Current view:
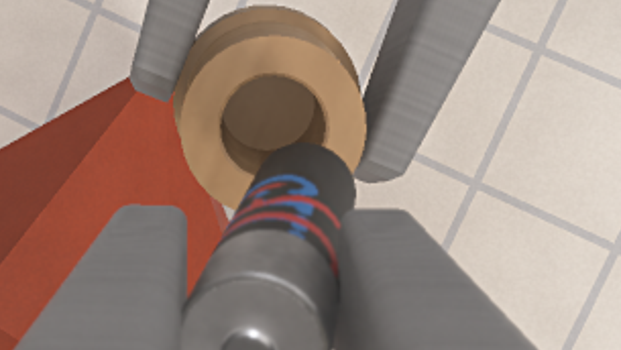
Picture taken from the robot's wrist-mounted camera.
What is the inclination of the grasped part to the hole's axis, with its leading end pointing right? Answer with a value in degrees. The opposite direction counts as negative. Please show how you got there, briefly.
Leading end at (304, 191)
30 mm back along its center line: (273, 283)
If it were straight, that would be at (331, 284)
The difference has a component of 58.1 px left
At about 13.02 px/mm, that's 58.1 / 13.02 = 4.5 mm
Its tail end leans asin(4.5 / 30) = 9° that way, so its leading end points right
Answer: 9
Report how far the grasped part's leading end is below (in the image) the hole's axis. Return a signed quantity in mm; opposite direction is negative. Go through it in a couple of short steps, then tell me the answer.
Leading end at (304, 191), hole at (273, 128)
Gap along the axis ≈ 8.5 mm
Pushed straight in, it lands at (299, 173)
Its miss has a component of 45.2 px down in the image
Scale that way ≈ 8.96 px/mm
Offset = 45.2 / 8.96 = 5.0 mm
Answer: 5.0
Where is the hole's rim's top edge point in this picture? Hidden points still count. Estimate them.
(273, 76)
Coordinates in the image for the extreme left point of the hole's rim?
(220, 128)
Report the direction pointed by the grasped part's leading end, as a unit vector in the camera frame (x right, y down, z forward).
[0.16, -0.17, 0.97]
